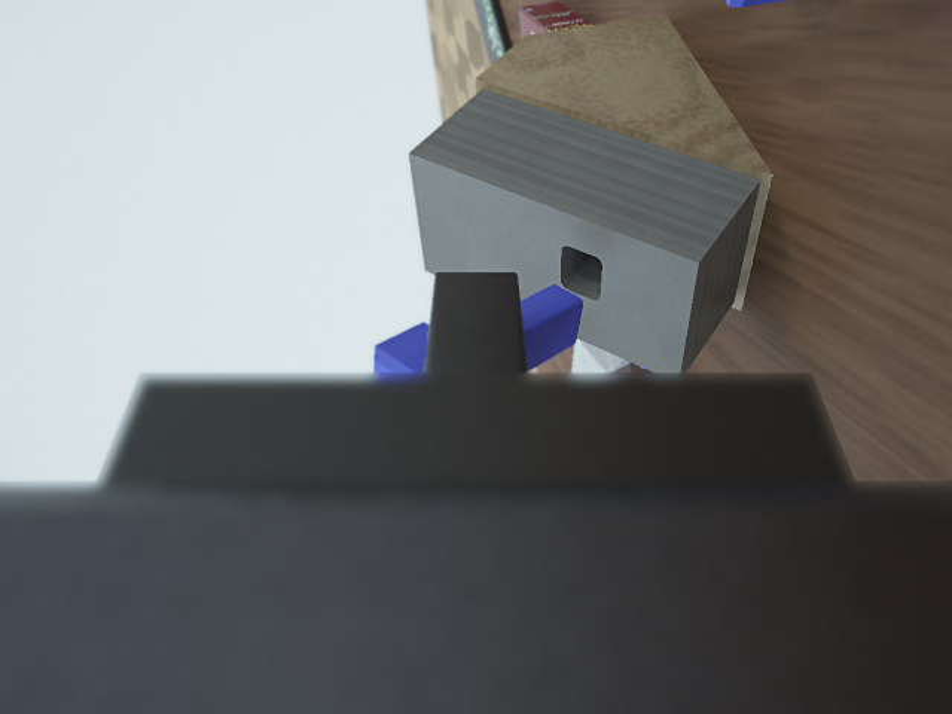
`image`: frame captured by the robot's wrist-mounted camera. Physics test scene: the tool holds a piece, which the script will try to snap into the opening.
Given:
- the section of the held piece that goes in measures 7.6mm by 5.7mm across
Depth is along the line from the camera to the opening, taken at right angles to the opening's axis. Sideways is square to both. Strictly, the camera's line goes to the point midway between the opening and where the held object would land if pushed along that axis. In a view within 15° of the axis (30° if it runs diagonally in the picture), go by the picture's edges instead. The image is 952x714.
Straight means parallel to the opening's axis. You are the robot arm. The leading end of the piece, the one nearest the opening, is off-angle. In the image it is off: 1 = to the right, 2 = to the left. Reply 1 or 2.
1
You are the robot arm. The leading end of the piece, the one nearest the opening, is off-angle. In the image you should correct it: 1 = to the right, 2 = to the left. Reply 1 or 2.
2
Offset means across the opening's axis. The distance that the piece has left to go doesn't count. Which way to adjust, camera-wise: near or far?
Far.
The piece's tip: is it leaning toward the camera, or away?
away
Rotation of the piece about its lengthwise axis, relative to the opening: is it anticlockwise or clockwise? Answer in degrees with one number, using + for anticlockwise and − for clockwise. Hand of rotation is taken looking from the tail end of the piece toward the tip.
1
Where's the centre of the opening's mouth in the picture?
(580, 273)
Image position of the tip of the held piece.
(563, 314)
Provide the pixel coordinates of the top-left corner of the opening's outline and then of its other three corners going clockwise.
(561, 243), (602, 259), (600, 303), (560, 286)
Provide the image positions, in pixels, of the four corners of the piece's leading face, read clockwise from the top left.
(551, 282), (584, 300), (575, 346), (543, 328)
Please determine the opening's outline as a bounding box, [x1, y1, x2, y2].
[560, 243, 602, 303]
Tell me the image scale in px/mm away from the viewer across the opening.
4.4
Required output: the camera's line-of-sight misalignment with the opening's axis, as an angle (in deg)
50°
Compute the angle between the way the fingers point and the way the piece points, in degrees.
44°
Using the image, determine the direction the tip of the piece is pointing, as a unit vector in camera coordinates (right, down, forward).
[0.68, -0.37, 0.63]
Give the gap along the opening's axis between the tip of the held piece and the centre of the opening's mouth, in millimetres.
11 mm
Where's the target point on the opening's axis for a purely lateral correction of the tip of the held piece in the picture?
(542, 318)
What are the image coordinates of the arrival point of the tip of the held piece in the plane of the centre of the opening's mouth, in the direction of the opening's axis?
(601, 268)
